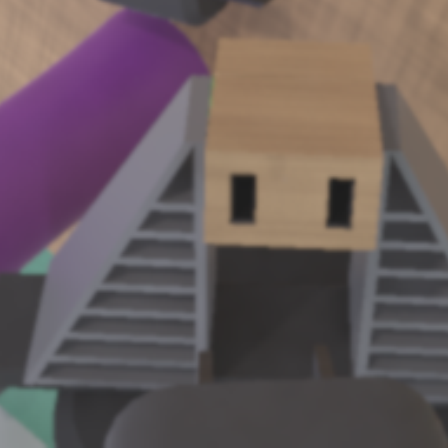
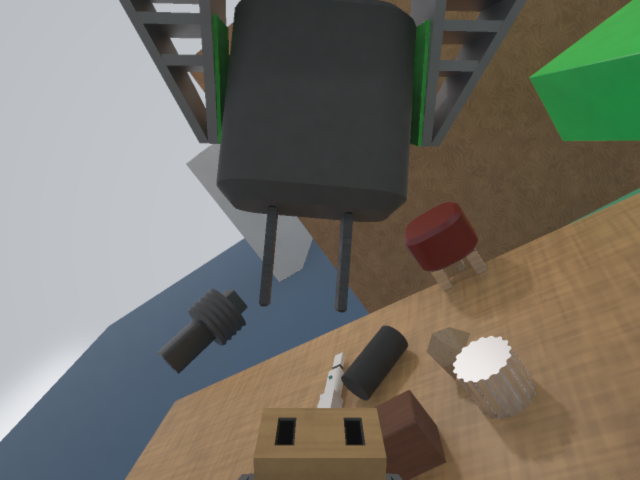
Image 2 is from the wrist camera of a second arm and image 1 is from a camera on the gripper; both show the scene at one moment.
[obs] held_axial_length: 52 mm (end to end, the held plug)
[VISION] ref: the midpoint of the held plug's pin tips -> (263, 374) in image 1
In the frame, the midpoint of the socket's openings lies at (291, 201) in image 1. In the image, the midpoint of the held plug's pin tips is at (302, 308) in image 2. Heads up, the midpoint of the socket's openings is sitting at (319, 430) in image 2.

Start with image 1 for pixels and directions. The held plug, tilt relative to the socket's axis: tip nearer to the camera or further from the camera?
further
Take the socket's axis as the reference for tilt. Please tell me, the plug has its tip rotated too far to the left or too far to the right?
Too far to the left.
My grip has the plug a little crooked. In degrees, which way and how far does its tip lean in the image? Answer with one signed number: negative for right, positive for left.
5°
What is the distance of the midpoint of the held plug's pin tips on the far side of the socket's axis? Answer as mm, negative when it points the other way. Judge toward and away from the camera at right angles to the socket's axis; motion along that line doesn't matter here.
3.1
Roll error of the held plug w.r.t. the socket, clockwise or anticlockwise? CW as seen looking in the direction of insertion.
anticlockwise
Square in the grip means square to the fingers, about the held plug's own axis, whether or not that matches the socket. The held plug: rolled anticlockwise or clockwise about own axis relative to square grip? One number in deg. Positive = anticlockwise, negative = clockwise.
0
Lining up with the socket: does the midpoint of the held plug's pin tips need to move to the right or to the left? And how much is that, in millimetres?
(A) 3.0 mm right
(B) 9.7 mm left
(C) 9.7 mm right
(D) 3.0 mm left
A
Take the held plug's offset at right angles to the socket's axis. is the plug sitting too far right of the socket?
no
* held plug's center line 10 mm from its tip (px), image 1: (269, 422)
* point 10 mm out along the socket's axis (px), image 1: (291, 255)
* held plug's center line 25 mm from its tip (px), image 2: (314, 164)
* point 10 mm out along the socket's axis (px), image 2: (319, 382)
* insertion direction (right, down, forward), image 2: [0.00, 0.97, 0.23]
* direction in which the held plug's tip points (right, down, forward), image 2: [-0.08, 0.99, -0.12]
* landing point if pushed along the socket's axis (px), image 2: (303, 441)
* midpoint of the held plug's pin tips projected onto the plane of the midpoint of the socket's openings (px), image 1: (268, 219)
